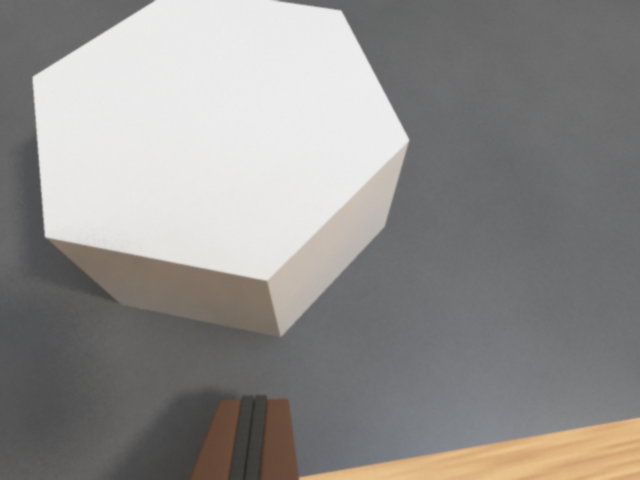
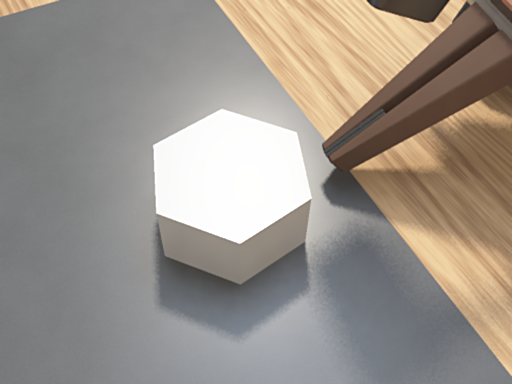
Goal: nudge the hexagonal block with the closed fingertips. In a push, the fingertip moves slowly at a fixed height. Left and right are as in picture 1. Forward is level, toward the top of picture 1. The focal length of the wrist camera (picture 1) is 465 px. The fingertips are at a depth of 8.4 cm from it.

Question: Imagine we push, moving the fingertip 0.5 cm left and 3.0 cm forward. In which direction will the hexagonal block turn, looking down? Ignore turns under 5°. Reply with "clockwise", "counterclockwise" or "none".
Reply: none

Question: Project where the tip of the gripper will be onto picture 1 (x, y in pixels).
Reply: (241, 267)

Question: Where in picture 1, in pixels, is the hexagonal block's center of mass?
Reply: (228, 160)

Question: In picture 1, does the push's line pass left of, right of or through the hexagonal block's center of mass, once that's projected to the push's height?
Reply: Through it

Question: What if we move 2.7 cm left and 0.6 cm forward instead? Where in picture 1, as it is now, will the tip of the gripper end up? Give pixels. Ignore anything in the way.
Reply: (114, 387)
